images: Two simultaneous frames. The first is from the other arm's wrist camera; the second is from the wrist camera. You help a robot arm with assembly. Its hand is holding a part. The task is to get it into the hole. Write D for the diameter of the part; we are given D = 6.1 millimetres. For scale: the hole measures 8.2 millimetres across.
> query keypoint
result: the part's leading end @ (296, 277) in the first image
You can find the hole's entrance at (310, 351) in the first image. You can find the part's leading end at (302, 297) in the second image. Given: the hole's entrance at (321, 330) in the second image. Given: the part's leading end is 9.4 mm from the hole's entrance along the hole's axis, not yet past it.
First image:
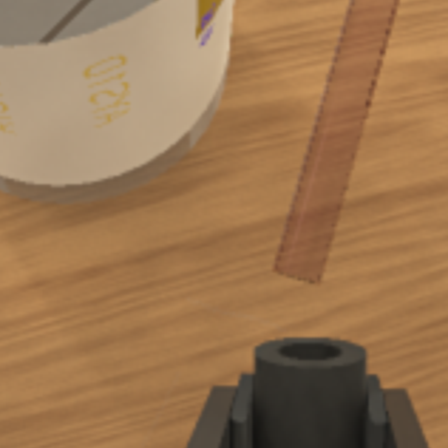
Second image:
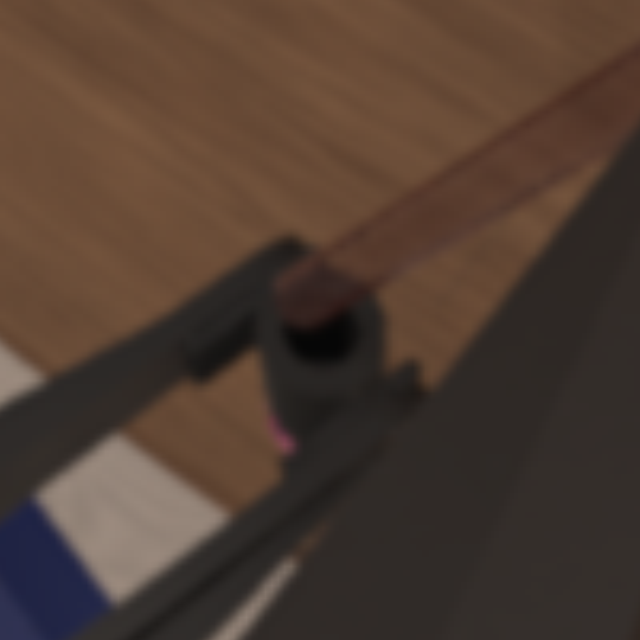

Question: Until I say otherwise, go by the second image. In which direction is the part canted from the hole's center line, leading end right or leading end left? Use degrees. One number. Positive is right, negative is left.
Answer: -21.4
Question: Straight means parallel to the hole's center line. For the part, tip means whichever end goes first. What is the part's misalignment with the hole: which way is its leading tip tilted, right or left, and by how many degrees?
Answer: Left, 21.4 degrees
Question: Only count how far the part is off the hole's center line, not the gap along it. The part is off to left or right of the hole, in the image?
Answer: Left
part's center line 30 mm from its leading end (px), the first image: (361, 47)
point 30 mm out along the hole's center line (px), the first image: (314, 106)
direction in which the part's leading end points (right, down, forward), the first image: [-0.27, 0.96, -0.06]
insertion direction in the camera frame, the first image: [-0.02, 0.98, 0.22]
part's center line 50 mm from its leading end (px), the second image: (508, 171)
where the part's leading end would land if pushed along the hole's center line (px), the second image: (304, 321)
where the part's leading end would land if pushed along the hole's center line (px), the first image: (295, 352)
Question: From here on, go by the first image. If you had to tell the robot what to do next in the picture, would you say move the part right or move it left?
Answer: I'd say move it right.
